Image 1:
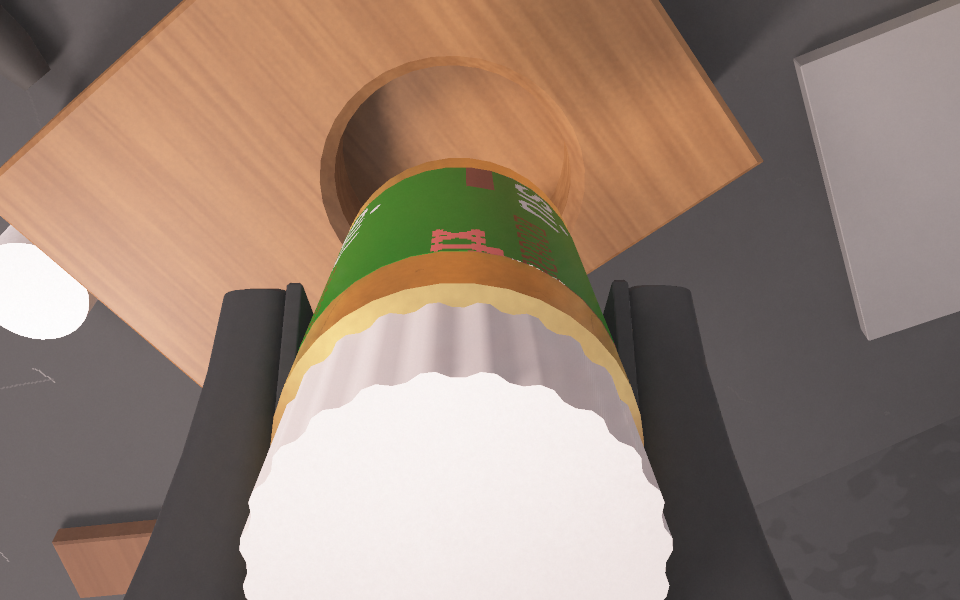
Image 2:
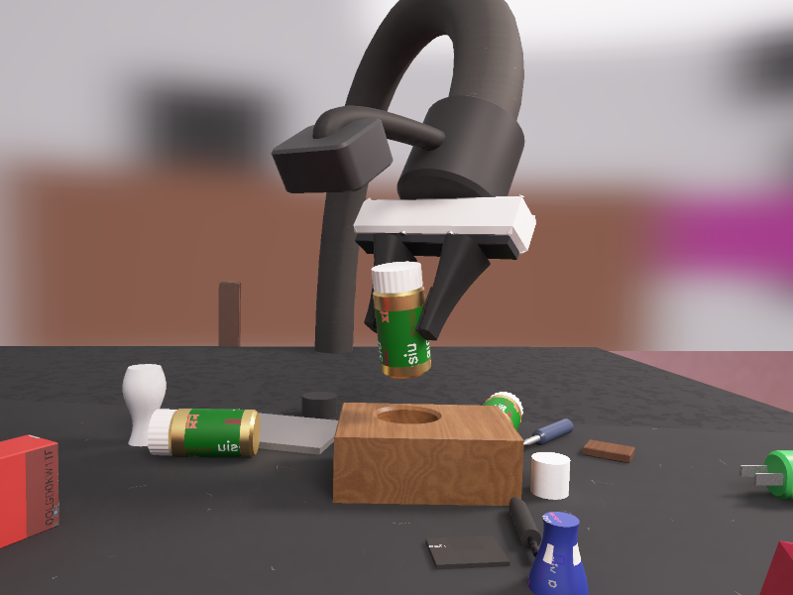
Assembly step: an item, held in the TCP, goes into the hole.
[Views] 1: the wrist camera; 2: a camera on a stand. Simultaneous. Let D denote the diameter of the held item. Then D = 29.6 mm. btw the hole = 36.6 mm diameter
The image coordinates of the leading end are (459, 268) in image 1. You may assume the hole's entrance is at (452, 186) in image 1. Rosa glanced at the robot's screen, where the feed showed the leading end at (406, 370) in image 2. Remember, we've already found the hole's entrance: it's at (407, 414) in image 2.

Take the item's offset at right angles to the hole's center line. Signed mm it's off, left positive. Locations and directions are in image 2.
1 mm
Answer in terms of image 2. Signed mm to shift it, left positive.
-1 mm
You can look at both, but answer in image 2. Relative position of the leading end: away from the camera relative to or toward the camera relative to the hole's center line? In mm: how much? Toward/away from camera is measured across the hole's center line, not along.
0 mm
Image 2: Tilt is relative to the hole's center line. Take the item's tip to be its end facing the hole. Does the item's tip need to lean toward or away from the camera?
It needs to lean toward the camera.
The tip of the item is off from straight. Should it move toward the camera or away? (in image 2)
toward
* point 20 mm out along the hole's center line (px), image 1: (450, 249)
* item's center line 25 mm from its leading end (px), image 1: (458, 343)
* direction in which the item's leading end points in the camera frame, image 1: [-0.02, -0.34, 0.94]
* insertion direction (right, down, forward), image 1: [-0.01, -0.53, 0.85]
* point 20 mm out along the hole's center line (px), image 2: (408, 380)
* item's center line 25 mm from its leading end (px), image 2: (402, 329)
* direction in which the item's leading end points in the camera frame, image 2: [0.10, 0.97, 0.23]
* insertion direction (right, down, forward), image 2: [-0.03, 1.00, 0.07]
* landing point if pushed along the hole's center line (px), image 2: (405, 414)
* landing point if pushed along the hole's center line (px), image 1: (460, 183)
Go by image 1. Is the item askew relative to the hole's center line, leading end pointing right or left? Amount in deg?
0.0°
